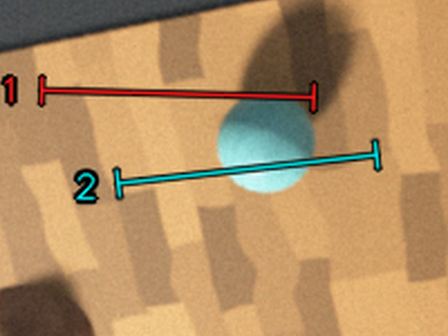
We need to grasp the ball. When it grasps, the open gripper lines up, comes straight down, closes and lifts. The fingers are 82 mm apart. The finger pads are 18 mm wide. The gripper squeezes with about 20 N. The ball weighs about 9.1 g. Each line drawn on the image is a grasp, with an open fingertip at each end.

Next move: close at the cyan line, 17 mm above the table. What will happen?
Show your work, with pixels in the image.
Open fingertips: (118, 183) and (376, 154)
Way in: clear.
The fingers overlap it by 14 mm from their tips.
Width at the pads: 29 mm
Once gripped, the pads press on it about 10° from head-on.
Weight: about 9.1 g
Center of mass: (266, 142), 7 mm horizontally from the middle of where it's gripped
The pads can hold that.
Answer: It's held firmly, and lifts cleanly.
